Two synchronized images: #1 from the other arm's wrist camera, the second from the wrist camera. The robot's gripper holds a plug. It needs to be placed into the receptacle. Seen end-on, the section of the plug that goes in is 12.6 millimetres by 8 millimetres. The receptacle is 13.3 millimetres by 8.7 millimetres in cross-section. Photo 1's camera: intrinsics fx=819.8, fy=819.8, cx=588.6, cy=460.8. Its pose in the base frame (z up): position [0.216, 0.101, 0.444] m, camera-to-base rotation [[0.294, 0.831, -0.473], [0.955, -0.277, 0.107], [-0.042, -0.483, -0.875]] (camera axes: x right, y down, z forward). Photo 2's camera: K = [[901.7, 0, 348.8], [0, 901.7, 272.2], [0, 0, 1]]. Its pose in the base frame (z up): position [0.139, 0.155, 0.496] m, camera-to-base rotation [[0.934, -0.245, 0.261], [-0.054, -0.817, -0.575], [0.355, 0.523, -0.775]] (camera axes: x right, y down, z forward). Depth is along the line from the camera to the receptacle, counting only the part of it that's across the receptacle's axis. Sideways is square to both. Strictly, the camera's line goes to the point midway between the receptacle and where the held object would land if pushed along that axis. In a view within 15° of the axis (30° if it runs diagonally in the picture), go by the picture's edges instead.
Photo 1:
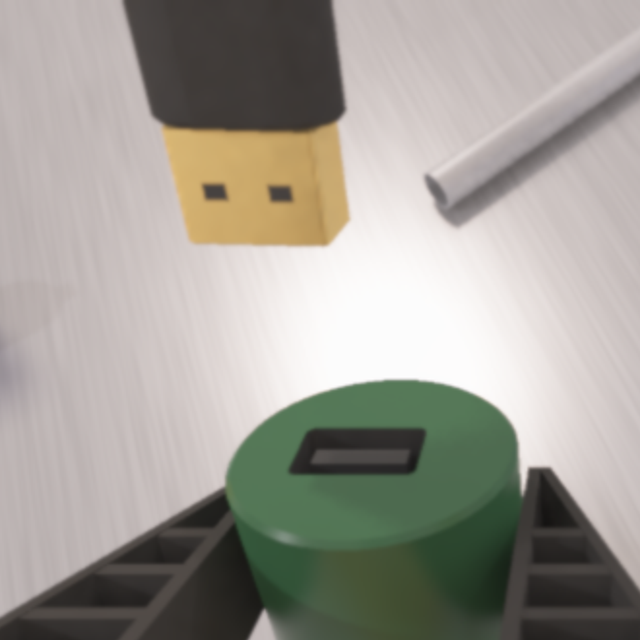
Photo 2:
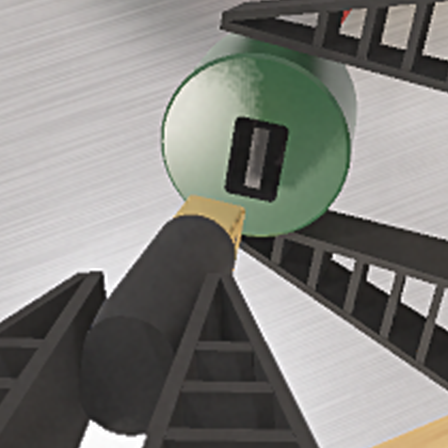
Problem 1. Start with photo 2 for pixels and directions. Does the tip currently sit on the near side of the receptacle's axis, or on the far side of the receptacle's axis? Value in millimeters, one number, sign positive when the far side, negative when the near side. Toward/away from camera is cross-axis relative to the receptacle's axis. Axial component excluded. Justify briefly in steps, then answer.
Photo 2: tip at [210, 241], receptacle at [256, 160]
Photo 1: tip at [273, 232], receptacle at [359, 450]
Let g be the gap along the axis, d the offset away from photo 2's camera, and s the offset to the right in photo 2
s ≈ -1.2 mm
In photo 2 it looks 12.9 mm out along the axis: 0.36 g + 0.93 d + 0.01 s = 12.9
In photo 1 it looks 21.1 mm out along the axis: 0.83 g + 0.3 d - 0.47 s = 21.1
Solving: g = 22.9 mm, d = 5.0 mm
Final answer: +5.0
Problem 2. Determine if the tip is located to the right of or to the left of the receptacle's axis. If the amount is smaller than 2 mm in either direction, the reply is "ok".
ok
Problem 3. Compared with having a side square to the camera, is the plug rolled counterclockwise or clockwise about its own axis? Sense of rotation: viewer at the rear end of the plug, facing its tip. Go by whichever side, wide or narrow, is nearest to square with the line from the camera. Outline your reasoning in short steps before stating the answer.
Across its tip, its midline runs from [182, 234] to [238, 248]
Square to the camera, that would run from [185, 226] to [235, 256]
So it's rolled about 20° counterclockwise
Final answer: counterclockwise
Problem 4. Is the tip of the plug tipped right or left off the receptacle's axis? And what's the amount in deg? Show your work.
Tip at [210, 241]
30 mm back along its center line: [147, 344]
If it were straight, that would be at [159, 353]
The difference has a component of 14.9 px left
At about 9.27 px/mm, that's 14.9 / 9.27 = 1.6 mm
Its rear end leans asin(1.6 / 30) = 3° that way, so its tip points right
Final answer: right, 3°
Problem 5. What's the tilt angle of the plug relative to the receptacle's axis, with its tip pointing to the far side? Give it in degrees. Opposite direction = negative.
+1
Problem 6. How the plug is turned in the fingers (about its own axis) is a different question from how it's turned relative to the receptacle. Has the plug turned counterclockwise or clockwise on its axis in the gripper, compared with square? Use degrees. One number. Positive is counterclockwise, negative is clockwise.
-12
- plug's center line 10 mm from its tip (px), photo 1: [251, 116]
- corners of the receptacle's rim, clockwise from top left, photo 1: [308, 427], [428, 427], [415, 475], [285, 475]
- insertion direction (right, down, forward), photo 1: [0.00, 0.81, 0.59]
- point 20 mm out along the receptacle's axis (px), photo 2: [235, 206]
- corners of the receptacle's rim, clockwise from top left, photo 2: [235, 114], [290, 126], [275, 203], [223, 192]
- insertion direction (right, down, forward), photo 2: [0.05, -0.44, 0.90]
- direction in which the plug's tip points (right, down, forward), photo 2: [0.09, -0.41, 0.91]
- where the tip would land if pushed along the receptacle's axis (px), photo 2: [237, 183]
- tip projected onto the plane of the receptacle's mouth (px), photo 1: [321, 438]
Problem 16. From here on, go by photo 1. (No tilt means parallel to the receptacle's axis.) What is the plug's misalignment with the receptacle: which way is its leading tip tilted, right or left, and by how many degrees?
Left, 2 degrees
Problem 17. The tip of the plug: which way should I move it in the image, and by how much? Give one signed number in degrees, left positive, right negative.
-2°
